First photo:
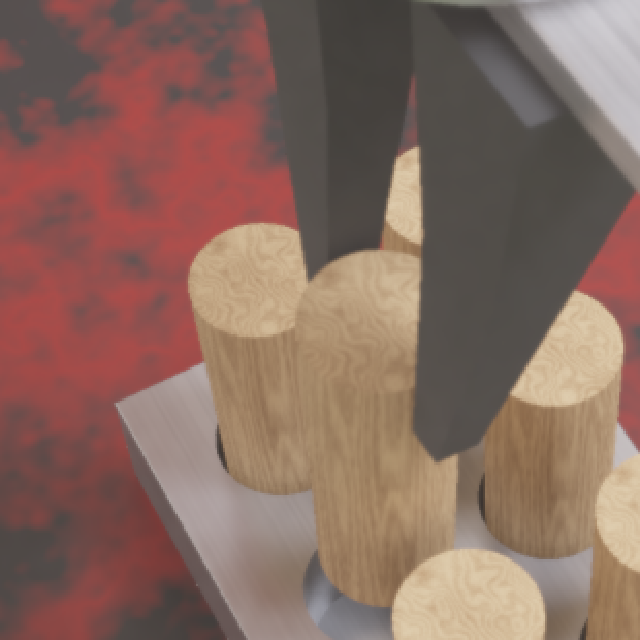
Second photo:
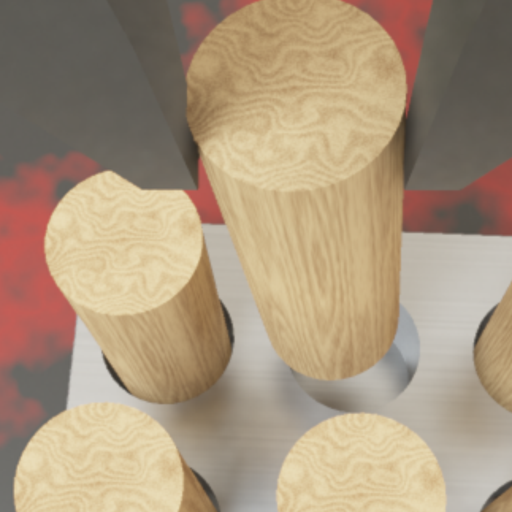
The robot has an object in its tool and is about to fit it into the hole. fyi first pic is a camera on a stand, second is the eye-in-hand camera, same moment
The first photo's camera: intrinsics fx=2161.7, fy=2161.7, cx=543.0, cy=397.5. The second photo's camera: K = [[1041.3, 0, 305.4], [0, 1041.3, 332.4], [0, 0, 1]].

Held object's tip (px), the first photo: (386, 543)
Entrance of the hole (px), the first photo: (375, 584)
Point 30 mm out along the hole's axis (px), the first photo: (366, 514)
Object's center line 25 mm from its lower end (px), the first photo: (384, 487)
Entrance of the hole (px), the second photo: (353, 346)
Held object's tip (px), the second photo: (331, 315)
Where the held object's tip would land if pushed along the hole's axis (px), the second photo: (329, 350)
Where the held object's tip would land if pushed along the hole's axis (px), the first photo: (392, 602)
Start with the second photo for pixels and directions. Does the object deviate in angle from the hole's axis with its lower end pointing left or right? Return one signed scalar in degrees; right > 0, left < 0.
4
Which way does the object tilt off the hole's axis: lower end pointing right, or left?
Right
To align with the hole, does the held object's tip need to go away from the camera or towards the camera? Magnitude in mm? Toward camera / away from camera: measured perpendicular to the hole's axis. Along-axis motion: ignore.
1.6 mm away
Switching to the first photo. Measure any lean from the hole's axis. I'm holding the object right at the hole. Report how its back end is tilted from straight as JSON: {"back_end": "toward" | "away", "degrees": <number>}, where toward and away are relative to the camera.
{"back_end": "toward", "degrees": 4}
